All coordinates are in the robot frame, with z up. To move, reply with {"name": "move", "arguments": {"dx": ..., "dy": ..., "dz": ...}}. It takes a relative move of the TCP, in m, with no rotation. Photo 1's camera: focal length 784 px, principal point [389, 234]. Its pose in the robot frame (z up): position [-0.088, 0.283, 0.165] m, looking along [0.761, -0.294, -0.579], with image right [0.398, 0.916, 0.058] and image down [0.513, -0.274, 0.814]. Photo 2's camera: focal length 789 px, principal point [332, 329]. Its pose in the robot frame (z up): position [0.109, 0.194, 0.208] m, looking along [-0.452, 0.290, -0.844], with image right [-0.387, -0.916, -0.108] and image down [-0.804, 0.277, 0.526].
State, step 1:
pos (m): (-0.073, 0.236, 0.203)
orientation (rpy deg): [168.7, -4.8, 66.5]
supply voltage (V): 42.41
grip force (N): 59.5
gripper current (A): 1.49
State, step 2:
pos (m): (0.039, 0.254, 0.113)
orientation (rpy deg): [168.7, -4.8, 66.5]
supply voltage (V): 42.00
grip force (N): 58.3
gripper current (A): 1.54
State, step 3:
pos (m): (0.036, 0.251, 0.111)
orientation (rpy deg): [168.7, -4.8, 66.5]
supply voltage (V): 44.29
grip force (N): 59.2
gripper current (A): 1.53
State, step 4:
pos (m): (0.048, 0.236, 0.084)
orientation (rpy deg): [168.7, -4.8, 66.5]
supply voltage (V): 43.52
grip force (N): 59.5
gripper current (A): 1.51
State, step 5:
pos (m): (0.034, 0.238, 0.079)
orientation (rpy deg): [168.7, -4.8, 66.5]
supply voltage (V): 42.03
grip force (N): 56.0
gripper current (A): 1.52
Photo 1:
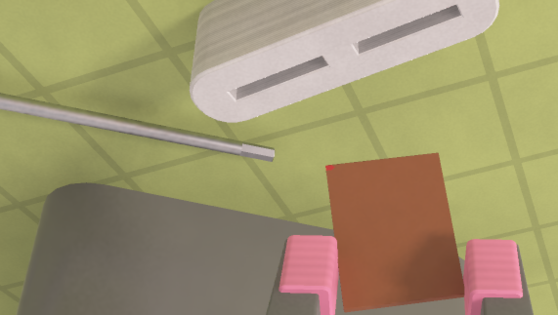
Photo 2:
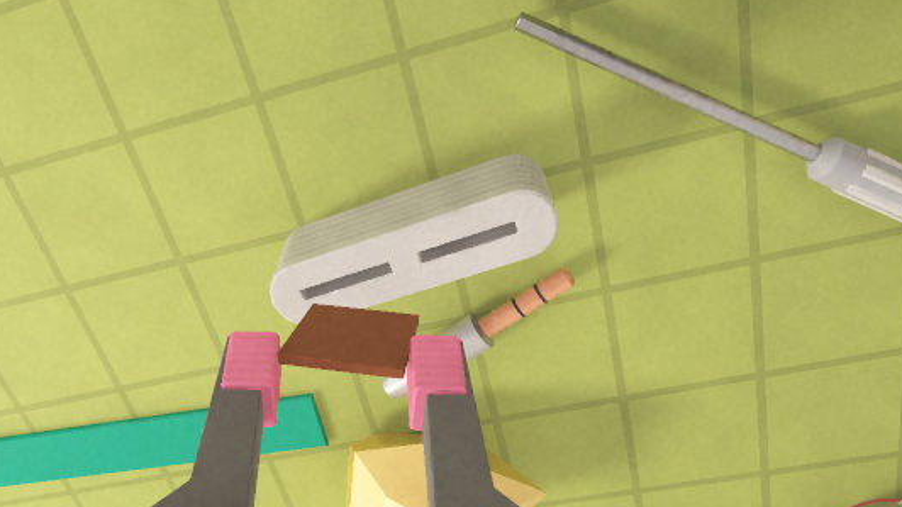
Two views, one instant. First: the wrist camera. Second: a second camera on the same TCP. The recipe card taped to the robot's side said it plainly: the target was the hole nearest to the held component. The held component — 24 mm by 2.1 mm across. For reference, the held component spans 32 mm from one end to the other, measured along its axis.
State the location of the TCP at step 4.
(0.048, 0.236, 0.084)
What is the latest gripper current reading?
1.52 A
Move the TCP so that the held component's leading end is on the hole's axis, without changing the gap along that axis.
{"name": "move", "arguments": {"dx": -0.005, "dy": 0.010, "dz": 0.000}}
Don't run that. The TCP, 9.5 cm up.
{"name": "move", "arguments": {"dx": 0.000, "dy": 0.000, "dz": 0.095}}
